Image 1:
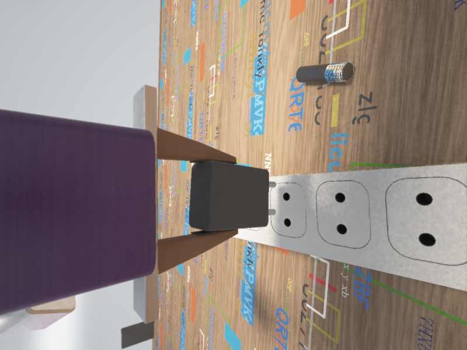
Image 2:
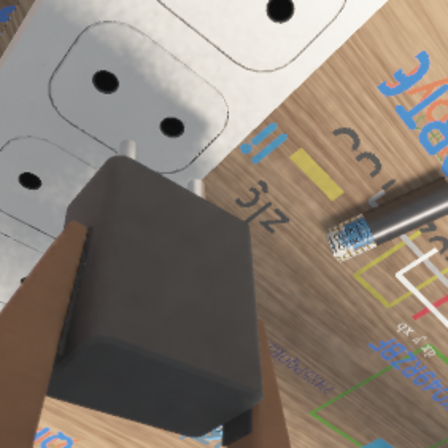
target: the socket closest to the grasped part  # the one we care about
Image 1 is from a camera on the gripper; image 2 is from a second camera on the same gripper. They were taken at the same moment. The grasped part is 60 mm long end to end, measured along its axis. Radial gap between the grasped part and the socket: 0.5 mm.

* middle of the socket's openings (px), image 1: (286,209)
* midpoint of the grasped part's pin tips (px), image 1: (274,198)
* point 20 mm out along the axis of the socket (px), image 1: (268,212)
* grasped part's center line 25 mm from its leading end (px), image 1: (247,197)
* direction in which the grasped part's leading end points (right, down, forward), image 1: [0.77, 0.09, 0.63]
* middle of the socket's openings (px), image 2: (140,105)
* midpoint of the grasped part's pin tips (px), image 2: (163,166)
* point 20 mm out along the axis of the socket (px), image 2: (128,157)
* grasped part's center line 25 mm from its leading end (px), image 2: (160,245)
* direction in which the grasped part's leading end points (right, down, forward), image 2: [-0.07, -0.79, 0.61]
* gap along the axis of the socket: 14.8 mm
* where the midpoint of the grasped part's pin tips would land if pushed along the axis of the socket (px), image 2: (169,128)
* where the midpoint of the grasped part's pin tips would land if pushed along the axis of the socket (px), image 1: (287,197)

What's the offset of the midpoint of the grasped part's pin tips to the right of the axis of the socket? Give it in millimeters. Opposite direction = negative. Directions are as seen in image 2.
8.0

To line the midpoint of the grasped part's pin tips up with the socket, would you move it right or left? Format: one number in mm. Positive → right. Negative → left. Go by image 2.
-8.0

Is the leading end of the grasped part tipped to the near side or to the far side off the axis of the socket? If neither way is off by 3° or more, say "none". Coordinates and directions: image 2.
none

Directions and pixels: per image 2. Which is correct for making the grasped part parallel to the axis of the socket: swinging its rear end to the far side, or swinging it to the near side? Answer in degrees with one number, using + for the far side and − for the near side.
-1.3

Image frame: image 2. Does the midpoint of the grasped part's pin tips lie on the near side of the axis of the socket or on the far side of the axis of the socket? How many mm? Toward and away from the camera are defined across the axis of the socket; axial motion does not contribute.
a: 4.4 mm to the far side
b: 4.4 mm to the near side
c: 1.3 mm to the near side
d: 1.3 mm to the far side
a

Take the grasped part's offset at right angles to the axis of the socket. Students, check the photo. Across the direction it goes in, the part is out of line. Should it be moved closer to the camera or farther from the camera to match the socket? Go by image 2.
Closer

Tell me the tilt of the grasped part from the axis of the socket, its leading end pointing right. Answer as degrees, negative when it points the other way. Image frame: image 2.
-4.4

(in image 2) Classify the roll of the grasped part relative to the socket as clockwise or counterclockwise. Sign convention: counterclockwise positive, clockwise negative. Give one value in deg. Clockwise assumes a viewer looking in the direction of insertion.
0.0
